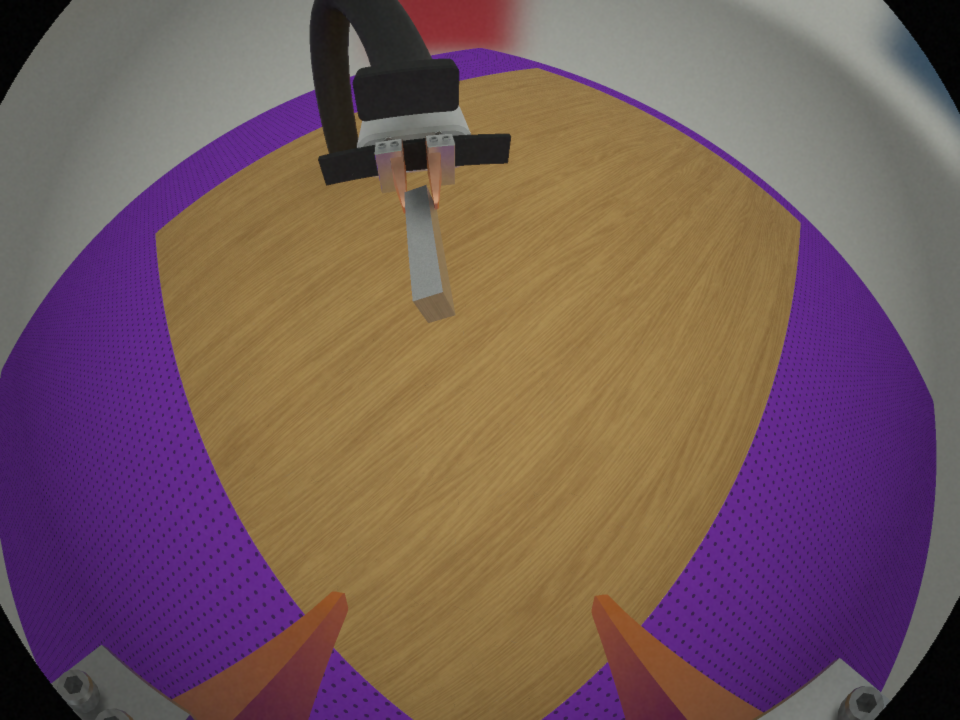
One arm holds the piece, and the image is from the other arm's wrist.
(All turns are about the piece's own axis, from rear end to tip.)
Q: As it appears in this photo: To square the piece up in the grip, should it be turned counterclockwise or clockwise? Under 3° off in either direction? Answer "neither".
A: clockwise

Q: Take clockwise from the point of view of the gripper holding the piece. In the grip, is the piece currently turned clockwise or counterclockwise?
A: clockwise

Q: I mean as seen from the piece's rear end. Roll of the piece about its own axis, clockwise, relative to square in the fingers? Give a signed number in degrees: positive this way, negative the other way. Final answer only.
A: 15.2

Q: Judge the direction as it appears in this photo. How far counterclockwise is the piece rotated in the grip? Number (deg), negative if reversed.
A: 15.2
